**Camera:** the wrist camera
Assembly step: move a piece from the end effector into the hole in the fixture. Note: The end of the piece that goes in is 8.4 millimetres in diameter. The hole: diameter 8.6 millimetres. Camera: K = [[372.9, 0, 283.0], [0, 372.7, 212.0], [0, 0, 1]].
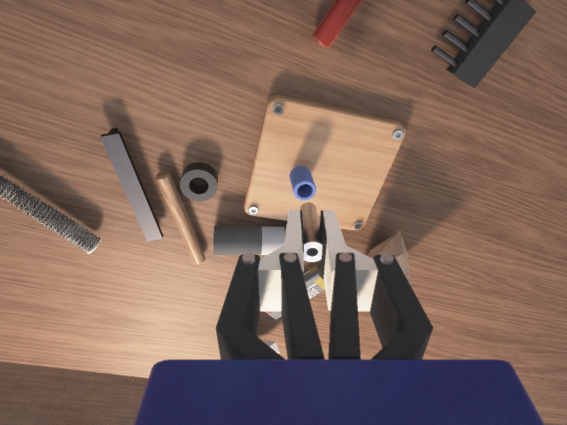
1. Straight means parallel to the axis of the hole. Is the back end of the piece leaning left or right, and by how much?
Left, 6°
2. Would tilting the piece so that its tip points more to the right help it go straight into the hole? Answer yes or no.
no
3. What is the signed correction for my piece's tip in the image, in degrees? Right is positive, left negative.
-6°
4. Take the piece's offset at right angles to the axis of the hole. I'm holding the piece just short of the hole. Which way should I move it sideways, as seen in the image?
Right.
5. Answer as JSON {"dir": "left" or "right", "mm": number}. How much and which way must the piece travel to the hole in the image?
{"dir": "right", "mm": 1.2}
